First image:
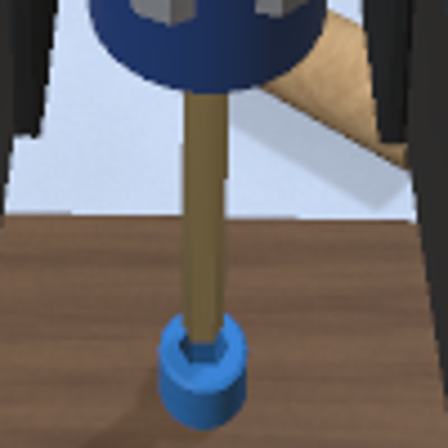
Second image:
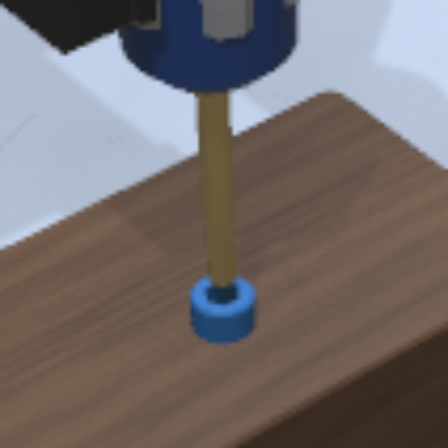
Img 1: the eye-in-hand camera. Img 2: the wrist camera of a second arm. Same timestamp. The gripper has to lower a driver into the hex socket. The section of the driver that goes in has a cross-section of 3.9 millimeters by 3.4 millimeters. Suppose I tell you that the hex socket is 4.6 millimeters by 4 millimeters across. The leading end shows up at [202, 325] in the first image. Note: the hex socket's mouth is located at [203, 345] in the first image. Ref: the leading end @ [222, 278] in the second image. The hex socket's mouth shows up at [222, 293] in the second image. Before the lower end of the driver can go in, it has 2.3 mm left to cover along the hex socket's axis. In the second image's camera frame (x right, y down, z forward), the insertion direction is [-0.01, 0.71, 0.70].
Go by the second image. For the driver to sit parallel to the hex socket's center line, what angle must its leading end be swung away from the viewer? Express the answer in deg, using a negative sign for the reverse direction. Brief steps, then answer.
Leading end at [222, 278]
30 mm back along its center line: [211, 74]
If it were straight, that would be at [212, 74]
The difference has a component of 0.0 px away from the viewer
At about 5.36 px/mm, that's 0.0 / 5.36 = 0.0 mm
Its top leans asin(0.0 / 30) = 0° that way
Answer: 0
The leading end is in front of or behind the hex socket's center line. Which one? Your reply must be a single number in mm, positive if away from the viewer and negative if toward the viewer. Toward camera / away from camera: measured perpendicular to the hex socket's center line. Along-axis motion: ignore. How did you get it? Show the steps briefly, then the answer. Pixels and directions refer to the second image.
The second image: leading end at [222, 278], hex socket at [222, 293]
The first image: leading end at [202, 325], hex socket at [203, 345]
Let g be the gap along the axis, d the offset away from the second image's camera, and s the offset to the right in the second image
s ≈ 0.1 mm
In the second image it looks 1.8 mm out along the axis: 0.75 g + 0.66 d = 1.8
In the first image it looks 1.4 mm out along the axis: 0.62 g - 0.65 d + 0.45 s = 1.4
Solving: g = 2.3 mm, d = 0.1 mm
Answer: +0.1
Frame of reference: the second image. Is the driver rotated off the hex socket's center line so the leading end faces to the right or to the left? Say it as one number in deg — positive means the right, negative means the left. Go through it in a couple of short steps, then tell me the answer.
Leading end at [222, 278]
30 mm back along its center line: [211, 74]
If it were straight, that would be at [212, 74]
The difference has a component of 0.6 px to the left
At about 8.99 px/mm, that's 0.6 / 8.99 = 0.1 mm
Its top leans asin(0.1 / 30) = 0° that way
Answer: 0
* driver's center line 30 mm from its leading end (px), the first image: [206, 50]
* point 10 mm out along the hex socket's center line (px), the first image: [204, 258]
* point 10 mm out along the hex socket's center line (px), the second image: [219, 229]
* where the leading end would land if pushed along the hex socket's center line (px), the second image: [223, 292]
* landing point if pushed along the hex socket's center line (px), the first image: [202, 345]
